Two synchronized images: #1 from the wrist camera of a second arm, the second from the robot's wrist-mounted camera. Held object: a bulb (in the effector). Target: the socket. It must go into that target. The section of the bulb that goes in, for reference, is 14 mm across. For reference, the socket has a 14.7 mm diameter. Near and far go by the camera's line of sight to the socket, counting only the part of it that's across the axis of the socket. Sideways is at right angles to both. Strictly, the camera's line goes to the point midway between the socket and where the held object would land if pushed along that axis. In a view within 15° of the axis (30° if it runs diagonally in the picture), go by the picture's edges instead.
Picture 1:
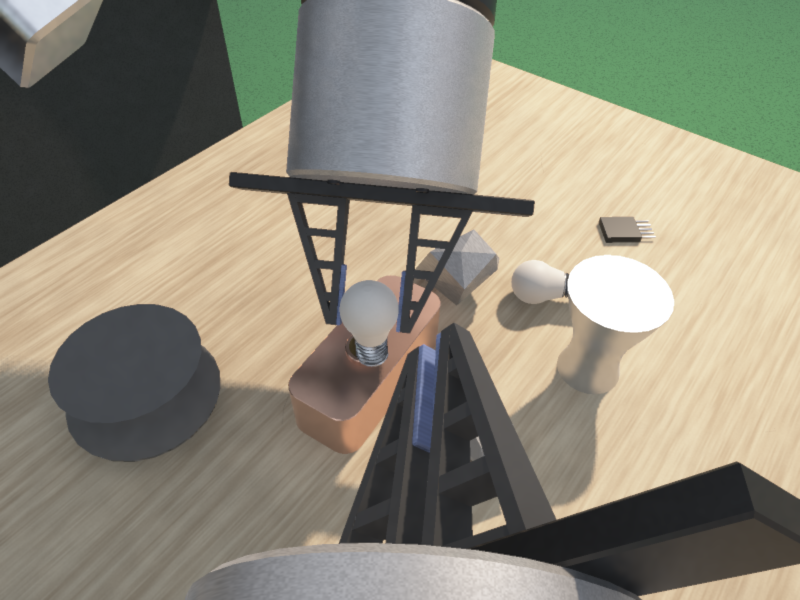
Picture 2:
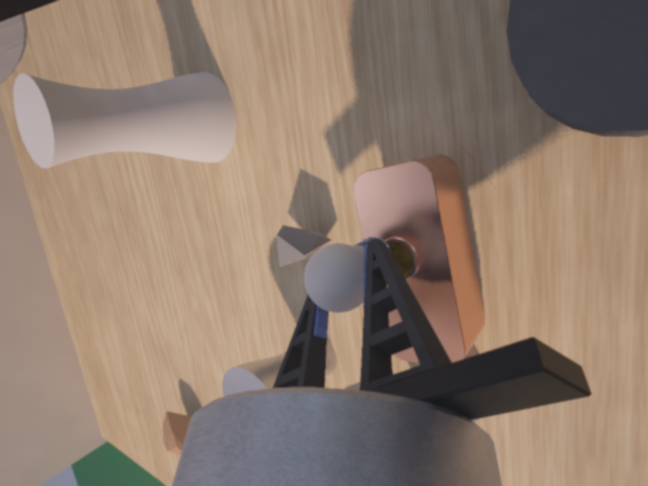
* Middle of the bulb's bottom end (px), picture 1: (372, 355)
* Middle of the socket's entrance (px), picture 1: (365, 345)
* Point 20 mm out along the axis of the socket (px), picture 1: (363, 317)
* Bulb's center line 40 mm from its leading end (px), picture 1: (367, 290)
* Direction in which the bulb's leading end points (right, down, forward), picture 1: [0.01, 0.69, 0.72]
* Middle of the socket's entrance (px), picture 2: (397, 259)
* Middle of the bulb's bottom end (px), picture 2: (375, 252)
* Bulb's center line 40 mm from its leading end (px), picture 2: (321, 289)
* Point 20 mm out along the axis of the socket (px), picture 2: (372, 276)
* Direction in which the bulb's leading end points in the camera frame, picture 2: [0.55, -0.27, 0.79]
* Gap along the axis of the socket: 3.2 mm
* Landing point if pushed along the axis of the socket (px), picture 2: (379, 249)
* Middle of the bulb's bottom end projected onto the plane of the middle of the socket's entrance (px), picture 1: (372, 359)

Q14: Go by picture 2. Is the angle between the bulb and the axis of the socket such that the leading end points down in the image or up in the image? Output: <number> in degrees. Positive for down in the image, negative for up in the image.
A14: -2

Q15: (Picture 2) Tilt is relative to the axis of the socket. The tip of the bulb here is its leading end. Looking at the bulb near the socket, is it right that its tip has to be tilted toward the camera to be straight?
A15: Yes

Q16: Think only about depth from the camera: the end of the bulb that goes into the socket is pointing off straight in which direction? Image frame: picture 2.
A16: Away from the camera

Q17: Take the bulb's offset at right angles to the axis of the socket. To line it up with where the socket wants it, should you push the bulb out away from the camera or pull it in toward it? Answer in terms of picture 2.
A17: Pull in

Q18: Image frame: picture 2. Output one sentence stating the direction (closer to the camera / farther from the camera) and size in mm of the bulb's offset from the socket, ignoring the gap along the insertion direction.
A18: The bulb is 4.4 mm farther from the camera.

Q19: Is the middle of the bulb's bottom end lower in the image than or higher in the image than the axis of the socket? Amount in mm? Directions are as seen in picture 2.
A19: Higher, 7.0 mm

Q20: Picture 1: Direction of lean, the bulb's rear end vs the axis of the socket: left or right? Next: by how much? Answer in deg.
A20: Left, 1°

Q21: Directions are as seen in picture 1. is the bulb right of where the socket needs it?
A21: yes
